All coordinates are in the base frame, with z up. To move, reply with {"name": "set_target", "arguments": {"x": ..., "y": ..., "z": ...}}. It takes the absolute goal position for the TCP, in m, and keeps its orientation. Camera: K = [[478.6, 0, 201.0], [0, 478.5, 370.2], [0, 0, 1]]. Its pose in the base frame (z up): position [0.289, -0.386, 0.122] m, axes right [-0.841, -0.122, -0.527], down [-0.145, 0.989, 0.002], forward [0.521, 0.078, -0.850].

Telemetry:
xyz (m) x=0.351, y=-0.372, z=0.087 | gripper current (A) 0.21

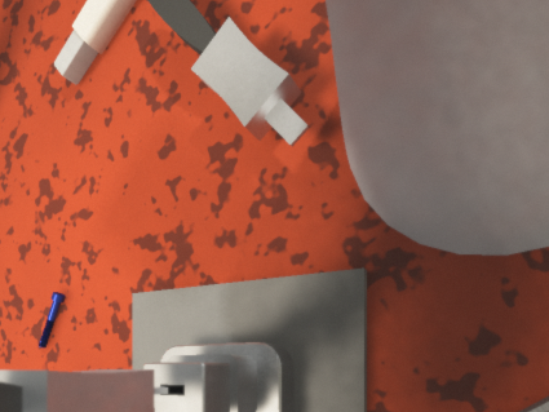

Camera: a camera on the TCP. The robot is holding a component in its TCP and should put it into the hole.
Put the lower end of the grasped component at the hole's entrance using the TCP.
{"name": "set_target", "arguments": {"x": 0.351, "y": -0.372, "z": 0.082}}
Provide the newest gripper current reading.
0.21 A
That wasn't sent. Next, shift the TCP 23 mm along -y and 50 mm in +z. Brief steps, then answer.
Now at x=0.351, y=-0.372, z=0.087
Move by x=0.000, y=-0.023, z=0.050
x: 0.351 + 0.000 = 0.351
y: -0.372 - 0.023 = -0.395
z: 0.087 + 0.050 = 0.137
Answer: {"name": "set_target", "arguments": {"x": 0.351, "y": -0.395, "z": 0.137}}
